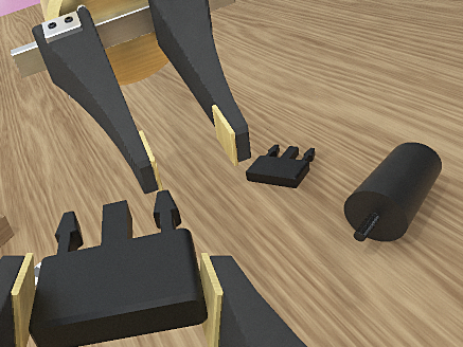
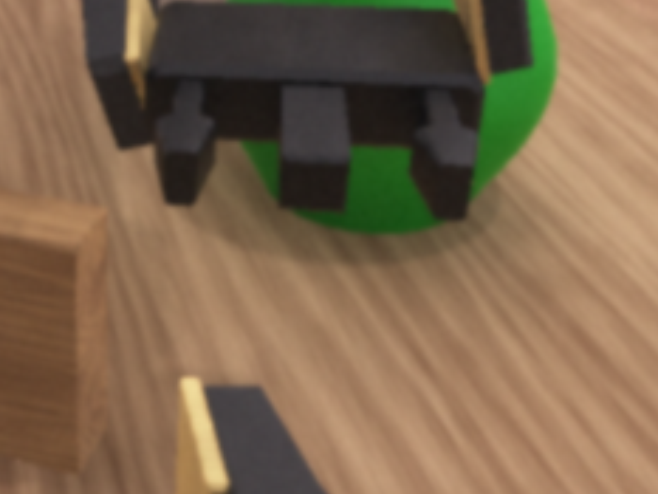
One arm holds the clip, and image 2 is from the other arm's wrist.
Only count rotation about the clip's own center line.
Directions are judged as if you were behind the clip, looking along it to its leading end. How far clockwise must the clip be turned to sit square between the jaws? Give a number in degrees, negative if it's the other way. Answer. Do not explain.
16
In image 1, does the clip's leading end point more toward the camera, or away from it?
away
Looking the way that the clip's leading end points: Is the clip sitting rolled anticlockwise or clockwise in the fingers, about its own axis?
anticlockwise
